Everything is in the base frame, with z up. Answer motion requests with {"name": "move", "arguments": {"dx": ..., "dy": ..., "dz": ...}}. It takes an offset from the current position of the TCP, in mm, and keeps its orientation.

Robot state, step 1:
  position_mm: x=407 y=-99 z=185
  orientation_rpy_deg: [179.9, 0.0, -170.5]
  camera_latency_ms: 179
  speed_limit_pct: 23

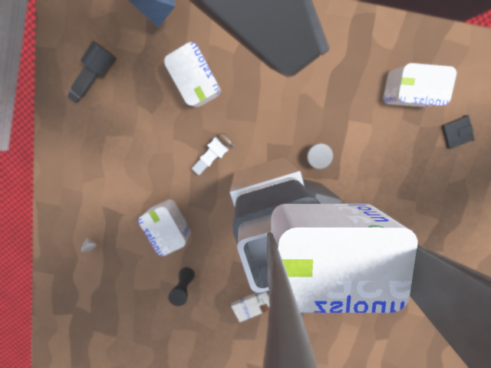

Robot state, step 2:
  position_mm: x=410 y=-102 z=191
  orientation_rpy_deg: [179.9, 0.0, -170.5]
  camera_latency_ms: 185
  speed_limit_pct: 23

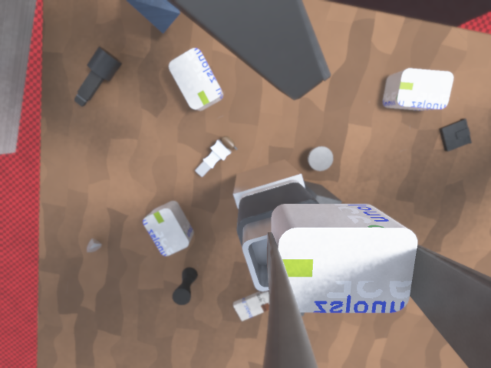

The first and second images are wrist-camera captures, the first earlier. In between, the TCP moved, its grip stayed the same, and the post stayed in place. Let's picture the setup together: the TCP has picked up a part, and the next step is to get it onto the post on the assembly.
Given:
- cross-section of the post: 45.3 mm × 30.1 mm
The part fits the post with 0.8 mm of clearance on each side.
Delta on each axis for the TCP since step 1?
x=3 y=-3 z=6
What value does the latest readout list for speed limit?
23%
